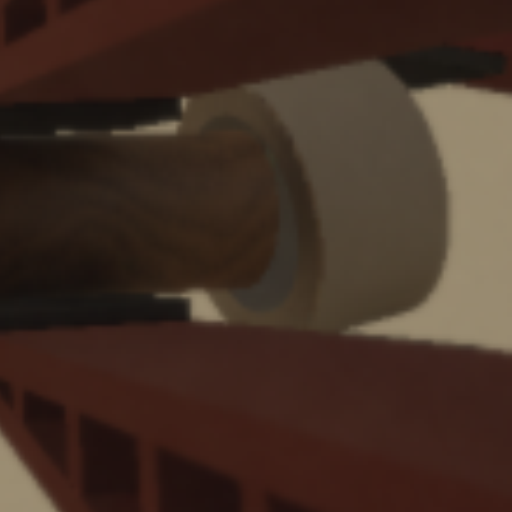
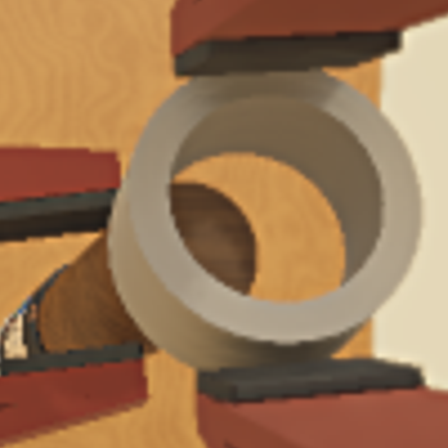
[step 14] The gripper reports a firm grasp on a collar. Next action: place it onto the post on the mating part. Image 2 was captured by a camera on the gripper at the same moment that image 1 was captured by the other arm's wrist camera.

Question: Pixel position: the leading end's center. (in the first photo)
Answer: x=241, y=214

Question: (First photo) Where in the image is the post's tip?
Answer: x=238, y=210

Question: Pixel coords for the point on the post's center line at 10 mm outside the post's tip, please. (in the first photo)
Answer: x=331, y=207

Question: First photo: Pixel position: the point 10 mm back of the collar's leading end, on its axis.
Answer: x=328, y=192

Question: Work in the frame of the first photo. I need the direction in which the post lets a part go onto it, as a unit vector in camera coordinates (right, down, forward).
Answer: [-0.94, 0.03, -0.33]

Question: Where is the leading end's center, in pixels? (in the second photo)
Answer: x=245, y=248

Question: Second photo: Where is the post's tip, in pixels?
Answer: x=184, y=255

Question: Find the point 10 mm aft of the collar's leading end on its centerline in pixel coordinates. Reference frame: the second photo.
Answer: x=267, y=213

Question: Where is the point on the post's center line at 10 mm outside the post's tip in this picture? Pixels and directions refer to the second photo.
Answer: x=205, y=240

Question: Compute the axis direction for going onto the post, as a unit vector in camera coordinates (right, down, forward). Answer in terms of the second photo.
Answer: [-0.17, 0.13, 0.98]

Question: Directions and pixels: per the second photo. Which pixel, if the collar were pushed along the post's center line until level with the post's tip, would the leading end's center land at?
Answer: x=238, y=253

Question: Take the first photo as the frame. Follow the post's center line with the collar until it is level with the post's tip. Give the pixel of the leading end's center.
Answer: x=211, y=215

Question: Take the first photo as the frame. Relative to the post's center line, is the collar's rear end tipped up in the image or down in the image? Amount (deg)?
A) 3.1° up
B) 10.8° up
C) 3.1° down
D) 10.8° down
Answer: B

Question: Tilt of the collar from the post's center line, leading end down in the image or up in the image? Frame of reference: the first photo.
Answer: down

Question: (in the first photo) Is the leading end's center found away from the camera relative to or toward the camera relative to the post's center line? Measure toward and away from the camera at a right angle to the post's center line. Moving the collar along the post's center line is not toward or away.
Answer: away

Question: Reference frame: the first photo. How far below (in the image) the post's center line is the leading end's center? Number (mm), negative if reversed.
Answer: 0.4

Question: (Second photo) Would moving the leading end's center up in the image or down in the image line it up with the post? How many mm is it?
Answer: down, 0.3 mm

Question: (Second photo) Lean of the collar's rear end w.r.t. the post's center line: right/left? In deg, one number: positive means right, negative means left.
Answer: -1.2

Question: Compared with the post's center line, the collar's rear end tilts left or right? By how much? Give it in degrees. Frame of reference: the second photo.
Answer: left, 1.2°
